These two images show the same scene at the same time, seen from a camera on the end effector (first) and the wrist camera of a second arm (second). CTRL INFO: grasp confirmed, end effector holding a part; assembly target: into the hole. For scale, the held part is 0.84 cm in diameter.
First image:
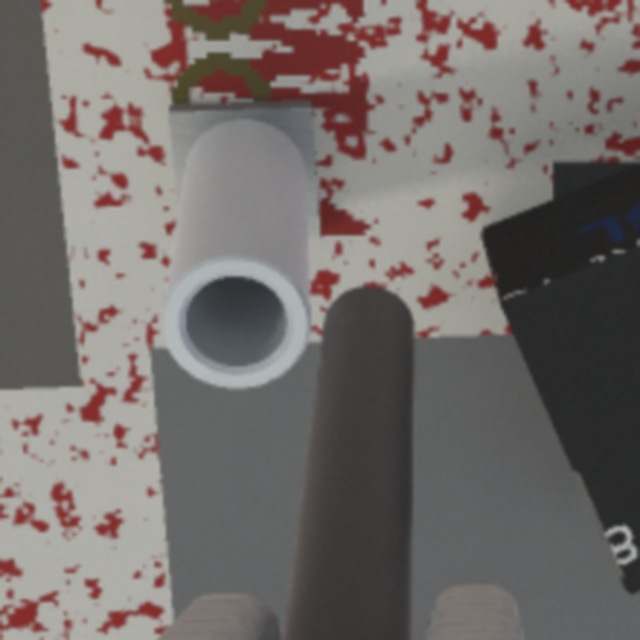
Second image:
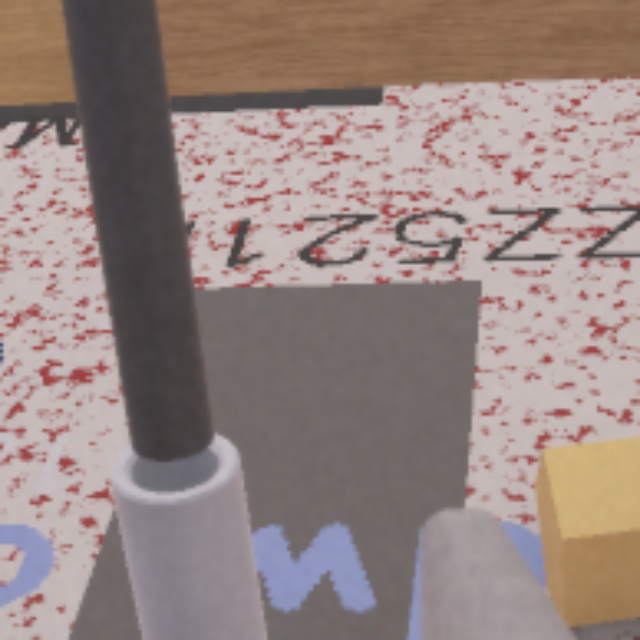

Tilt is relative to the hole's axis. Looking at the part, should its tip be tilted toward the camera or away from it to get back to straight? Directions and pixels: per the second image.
away
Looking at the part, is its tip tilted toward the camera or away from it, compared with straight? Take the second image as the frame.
toward
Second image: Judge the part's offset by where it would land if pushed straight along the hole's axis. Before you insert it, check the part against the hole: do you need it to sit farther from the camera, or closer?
Farther
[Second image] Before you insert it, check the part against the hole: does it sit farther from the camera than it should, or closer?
Closer
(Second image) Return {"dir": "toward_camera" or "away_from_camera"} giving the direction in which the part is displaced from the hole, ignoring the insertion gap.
{"dir": "toward_camera"}
